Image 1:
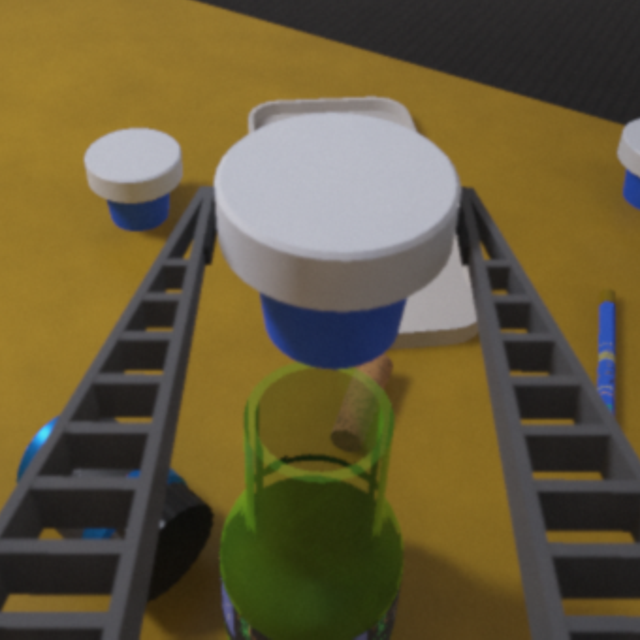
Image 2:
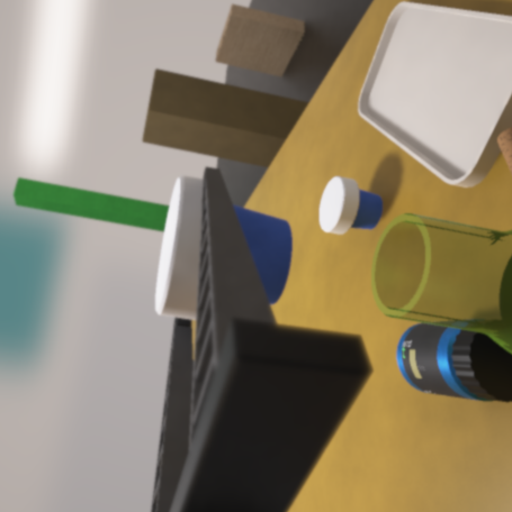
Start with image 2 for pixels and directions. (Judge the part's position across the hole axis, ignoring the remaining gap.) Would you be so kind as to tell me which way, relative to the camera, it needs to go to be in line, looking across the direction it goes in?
Away from the camera

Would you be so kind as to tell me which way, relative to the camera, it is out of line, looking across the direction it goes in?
Toward the camera

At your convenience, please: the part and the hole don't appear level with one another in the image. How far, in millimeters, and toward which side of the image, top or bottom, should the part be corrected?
Toward the top, 6.7 mm
